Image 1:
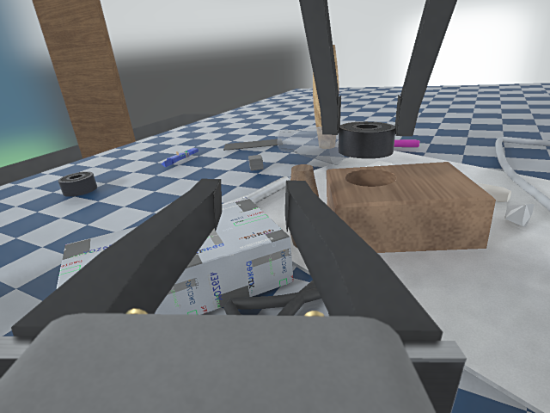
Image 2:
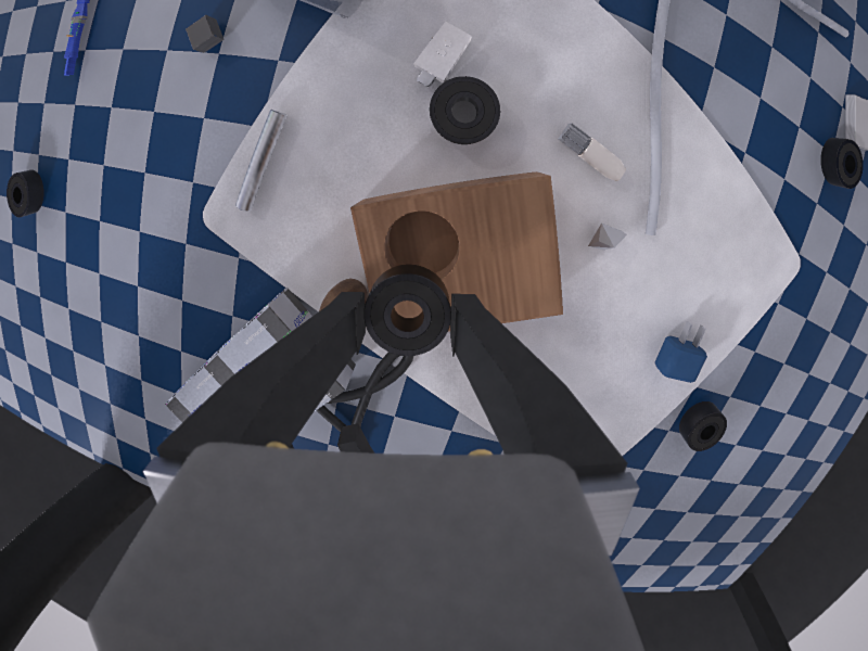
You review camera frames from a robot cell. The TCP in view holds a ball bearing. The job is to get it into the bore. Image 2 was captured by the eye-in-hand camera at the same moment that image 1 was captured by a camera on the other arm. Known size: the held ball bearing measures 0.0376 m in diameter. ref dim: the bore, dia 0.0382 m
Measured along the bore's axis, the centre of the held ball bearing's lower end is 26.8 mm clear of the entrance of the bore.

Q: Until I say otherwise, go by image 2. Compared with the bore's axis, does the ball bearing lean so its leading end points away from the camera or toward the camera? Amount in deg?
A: away, 2 degrees
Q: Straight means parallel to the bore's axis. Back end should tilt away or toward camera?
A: away
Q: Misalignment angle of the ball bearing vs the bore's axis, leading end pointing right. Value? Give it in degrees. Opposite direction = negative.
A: -2
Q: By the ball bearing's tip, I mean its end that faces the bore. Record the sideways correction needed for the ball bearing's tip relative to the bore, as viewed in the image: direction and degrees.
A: Right, 2°
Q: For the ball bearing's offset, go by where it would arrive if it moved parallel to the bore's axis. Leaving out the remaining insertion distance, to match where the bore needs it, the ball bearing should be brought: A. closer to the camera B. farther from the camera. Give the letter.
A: A
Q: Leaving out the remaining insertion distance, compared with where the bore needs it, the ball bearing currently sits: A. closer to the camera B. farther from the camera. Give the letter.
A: B
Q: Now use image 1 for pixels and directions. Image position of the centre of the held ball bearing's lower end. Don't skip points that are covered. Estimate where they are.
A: [365, 151]
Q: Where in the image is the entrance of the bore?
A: [370, 177]
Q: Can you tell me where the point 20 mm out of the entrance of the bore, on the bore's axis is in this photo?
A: [371, 152]
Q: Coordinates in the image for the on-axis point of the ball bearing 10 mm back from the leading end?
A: [366, 137]
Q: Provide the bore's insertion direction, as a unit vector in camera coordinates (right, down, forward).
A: [0.08, 0.91, 0.42]
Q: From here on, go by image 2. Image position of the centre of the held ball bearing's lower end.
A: [409, 303]
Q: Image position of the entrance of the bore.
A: [421, 248]
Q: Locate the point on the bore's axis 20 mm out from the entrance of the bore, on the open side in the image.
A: [419, 257]
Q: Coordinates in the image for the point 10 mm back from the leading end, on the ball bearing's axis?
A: [408, 310]
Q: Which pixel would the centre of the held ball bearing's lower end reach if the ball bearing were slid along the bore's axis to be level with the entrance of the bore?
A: [413, 285]
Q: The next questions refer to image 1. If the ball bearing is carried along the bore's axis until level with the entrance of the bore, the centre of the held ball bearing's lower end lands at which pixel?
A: [364, 186]
